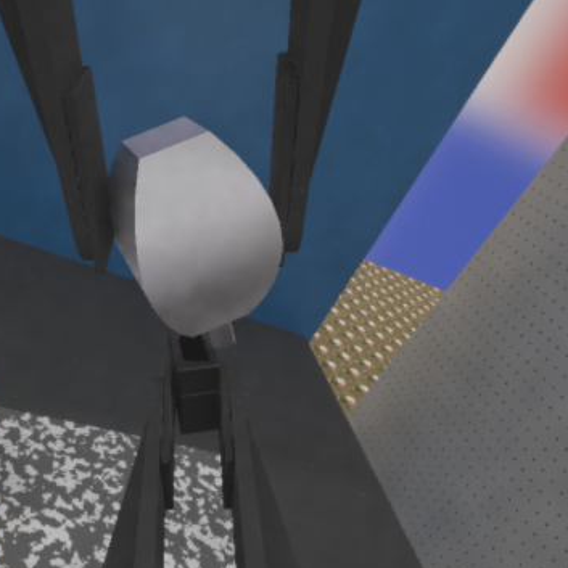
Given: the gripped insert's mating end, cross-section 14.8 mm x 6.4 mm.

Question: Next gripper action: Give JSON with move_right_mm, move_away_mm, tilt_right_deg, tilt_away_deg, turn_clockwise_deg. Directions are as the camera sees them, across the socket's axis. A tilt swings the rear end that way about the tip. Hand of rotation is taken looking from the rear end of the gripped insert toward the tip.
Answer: {"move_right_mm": -6.3, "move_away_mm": 1.2, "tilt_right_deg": 12, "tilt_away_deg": 1, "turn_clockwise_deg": 9}

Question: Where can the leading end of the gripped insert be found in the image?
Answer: (215, 335)

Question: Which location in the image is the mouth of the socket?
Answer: (192, 345)

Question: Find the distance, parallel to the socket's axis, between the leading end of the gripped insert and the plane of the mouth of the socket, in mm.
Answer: 4 mm

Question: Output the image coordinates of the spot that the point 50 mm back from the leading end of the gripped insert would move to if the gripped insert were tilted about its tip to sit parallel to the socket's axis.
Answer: (215, 131)

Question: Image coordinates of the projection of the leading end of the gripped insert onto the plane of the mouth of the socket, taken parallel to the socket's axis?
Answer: (215, 347)
